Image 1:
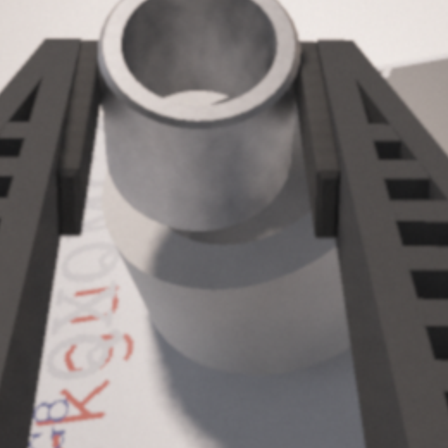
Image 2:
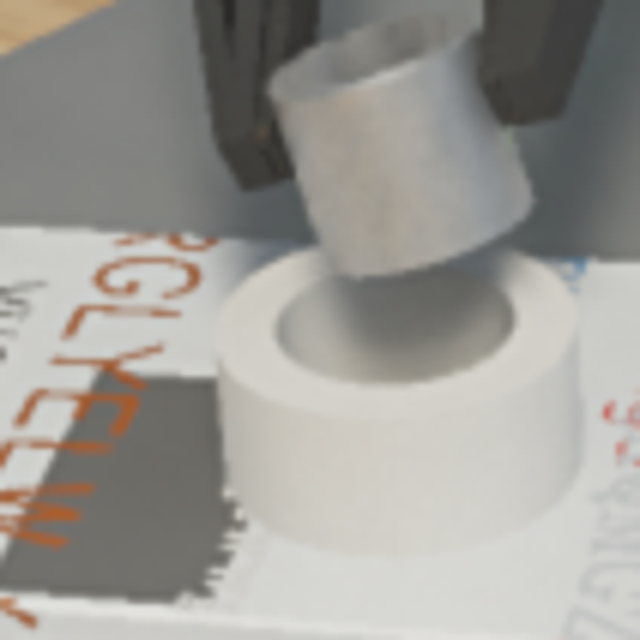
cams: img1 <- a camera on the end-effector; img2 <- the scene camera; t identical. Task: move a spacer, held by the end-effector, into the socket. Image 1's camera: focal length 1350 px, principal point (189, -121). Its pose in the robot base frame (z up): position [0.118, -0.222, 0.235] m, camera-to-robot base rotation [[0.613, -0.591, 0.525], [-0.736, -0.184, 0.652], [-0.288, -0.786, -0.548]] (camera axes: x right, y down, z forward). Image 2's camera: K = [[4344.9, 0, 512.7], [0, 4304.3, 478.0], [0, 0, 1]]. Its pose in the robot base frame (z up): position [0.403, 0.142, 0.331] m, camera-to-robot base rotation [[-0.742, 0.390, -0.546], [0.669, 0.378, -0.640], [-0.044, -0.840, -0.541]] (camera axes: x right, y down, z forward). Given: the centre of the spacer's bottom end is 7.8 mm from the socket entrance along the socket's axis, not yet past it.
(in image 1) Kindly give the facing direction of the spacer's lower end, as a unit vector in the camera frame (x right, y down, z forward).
[0.00, 0.72, 0.69]

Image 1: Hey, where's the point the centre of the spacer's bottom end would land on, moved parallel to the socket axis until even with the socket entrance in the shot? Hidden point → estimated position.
(218, 196)

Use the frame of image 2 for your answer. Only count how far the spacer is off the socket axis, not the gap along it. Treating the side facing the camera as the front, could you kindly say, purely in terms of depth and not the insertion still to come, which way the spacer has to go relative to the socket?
Toward the front

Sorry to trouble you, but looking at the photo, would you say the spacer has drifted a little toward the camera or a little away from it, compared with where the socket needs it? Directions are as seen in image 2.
away

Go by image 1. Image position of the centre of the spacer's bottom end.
(198, 149)

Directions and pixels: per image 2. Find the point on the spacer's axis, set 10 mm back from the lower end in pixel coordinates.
(396, 133)

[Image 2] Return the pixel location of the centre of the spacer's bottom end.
(429, 231)

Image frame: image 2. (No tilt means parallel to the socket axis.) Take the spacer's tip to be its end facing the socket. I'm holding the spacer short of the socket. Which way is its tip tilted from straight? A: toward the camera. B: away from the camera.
A

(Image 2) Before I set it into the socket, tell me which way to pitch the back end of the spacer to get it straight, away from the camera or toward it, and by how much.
Toward the camera by 12°

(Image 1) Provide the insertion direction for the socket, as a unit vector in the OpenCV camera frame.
[0.29, 0.79, 0.55]

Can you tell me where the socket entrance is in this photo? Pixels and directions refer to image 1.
(243, 163)

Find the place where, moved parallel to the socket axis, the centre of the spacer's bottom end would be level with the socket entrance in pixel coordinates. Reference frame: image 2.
(434, 302)

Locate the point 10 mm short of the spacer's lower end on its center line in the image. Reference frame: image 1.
(198, 93)

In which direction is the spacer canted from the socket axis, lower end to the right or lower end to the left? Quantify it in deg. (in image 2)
14° right

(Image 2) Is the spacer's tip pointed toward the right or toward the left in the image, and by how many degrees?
Toward the right, 14°

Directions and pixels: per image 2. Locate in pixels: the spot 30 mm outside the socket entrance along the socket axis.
(375, 38)

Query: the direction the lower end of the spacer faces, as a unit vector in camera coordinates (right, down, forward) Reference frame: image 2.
[0.30, 0.89, 0.34]

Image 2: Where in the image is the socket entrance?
(395, 322)

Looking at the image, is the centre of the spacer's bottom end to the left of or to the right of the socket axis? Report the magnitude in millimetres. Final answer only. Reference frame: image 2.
3.8 mm right

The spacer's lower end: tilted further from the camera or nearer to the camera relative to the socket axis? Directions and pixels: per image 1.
Further

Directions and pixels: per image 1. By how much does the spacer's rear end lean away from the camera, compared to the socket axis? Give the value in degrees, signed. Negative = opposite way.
-13

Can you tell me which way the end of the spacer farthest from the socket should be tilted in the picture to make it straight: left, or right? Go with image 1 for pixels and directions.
Left

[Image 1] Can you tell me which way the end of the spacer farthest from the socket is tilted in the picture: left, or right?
Right
